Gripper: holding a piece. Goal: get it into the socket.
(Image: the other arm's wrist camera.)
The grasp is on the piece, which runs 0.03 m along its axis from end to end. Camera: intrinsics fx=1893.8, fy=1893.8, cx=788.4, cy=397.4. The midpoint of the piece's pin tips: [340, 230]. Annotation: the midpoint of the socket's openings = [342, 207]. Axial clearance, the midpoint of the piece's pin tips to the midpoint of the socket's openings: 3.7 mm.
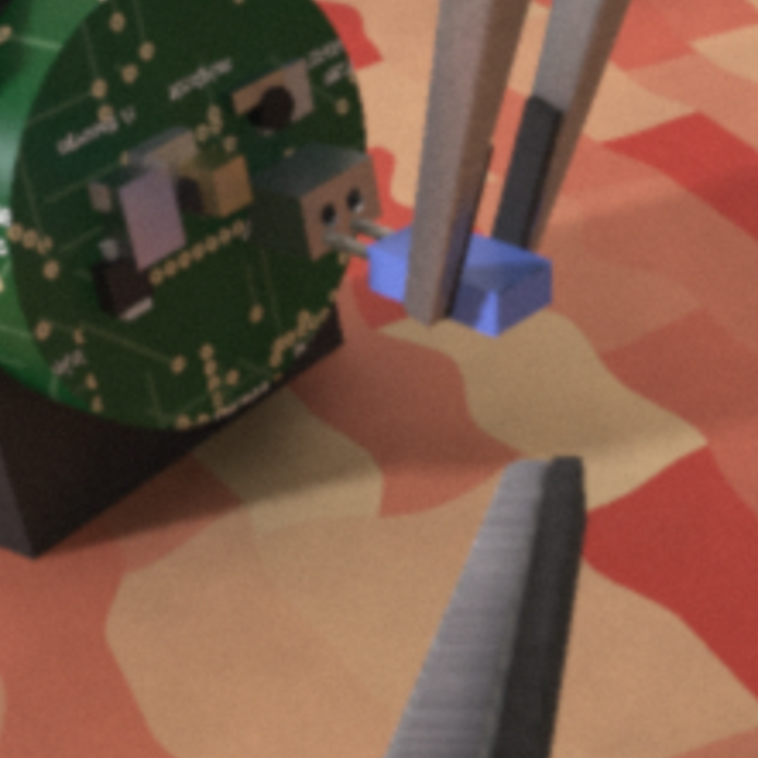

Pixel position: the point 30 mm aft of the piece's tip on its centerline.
[525, 298]
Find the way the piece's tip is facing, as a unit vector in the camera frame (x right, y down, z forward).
[-0.85, -0.31, 0.42]
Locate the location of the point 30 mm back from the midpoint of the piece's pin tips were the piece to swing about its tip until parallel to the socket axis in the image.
[529, 279]
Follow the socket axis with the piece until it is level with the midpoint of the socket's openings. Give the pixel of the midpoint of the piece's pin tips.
[319, 225]
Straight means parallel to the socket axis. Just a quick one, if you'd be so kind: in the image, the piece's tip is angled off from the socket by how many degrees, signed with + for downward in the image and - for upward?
-5°
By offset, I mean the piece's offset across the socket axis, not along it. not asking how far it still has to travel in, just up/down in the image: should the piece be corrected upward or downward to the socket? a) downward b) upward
b
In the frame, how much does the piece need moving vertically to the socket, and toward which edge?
3 mm, toward the top edge
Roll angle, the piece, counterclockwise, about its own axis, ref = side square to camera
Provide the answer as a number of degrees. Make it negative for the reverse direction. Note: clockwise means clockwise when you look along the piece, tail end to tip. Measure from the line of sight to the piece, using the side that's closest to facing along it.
34
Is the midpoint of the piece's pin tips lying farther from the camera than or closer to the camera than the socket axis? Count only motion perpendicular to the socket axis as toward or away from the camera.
closer
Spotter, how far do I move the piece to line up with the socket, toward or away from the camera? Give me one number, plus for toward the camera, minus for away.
-4 mm
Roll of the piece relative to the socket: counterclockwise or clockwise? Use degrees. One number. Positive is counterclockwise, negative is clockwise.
-4
